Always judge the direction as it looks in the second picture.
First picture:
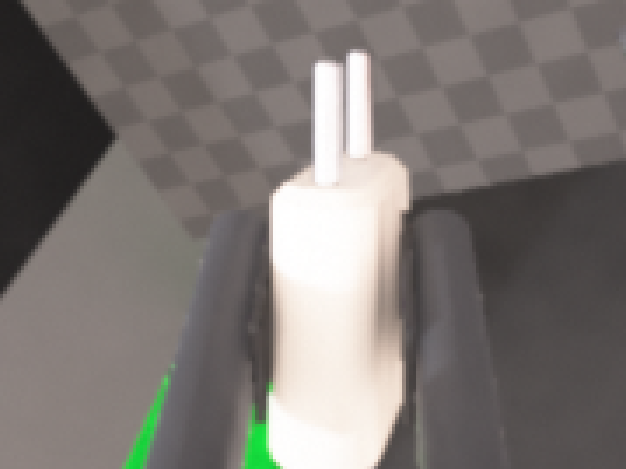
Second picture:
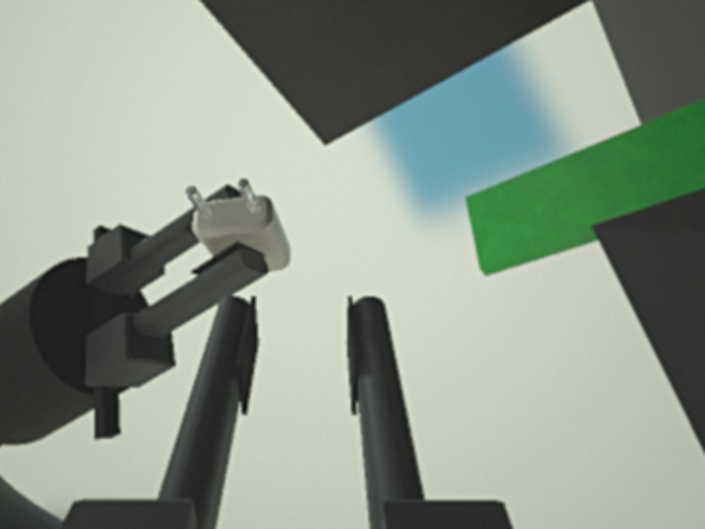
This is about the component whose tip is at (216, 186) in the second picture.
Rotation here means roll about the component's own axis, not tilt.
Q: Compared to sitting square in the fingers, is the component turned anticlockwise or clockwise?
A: Clockwise
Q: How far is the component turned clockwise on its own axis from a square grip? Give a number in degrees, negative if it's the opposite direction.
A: 14
